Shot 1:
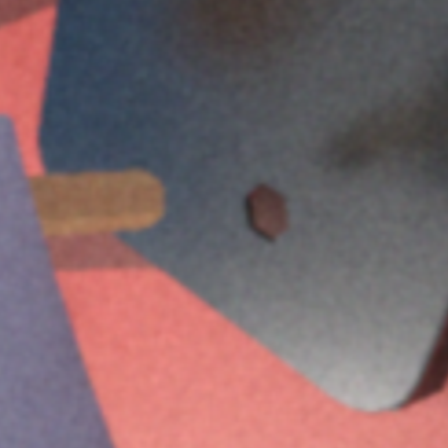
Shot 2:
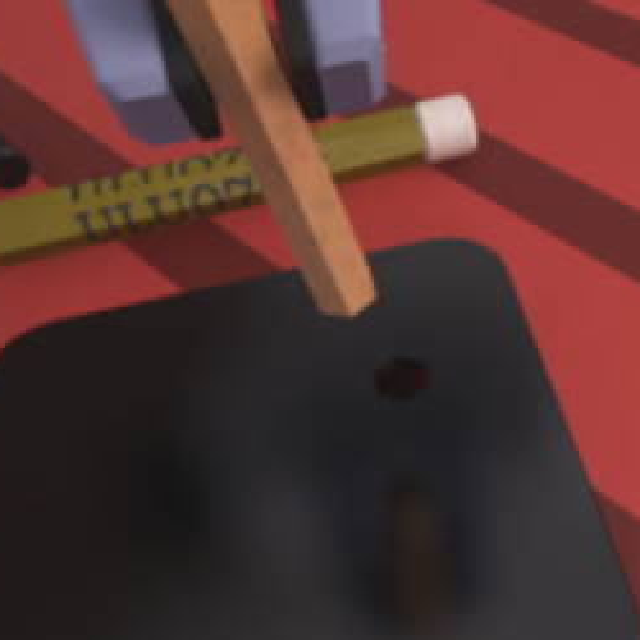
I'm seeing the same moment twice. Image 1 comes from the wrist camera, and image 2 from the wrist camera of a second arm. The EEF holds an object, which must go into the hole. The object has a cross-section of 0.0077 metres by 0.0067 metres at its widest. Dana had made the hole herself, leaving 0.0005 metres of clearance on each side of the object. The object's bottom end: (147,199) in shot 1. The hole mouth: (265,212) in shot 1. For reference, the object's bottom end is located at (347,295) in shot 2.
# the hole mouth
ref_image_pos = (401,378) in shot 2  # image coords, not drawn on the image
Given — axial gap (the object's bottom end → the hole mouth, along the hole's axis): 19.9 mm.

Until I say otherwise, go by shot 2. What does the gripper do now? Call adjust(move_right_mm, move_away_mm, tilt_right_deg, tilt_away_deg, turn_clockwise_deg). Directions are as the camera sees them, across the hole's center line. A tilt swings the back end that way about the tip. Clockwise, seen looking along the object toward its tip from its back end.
adjust(3.9, 4.2, 6, 4, 0)
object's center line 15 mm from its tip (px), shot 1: (56,204)
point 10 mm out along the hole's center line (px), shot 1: (216,225)
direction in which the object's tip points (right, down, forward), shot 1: [0.87, -0.06, 0.50]
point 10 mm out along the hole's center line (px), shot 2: (387,325)
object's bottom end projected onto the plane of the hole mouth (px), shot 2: (379,406)
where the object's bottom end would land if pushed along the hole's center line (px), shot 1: (250,176)
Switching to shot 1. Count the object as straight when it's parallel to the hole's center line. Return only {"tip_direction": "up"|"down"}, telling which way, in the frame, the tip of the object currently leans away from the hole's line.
{"tip_direction": "down"}
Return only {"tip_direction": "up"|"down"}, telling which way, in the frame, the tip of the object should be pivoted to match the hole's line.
{"tip_direction": "up"}
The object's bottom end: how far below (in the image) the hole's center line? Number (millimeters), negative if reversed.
-6
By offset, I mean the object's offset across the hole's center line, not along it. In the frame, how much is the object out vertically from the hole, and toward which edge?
6 mm, toward the top edge
